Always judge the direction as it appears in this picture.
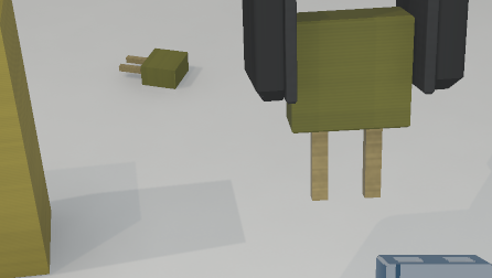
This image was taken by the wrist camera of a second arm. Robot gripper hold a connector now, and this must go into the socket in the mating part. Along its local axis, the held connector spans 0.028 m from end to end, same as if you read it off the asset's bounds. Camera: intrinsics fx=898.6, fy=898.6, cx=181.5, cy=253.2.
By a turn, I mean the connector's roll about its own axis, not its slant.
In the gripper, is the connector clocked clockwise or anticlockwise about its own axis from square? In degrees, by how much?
clockwise, 3°
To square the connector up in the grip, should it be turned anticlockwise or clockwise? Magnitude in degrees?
anticlockwise, 3°
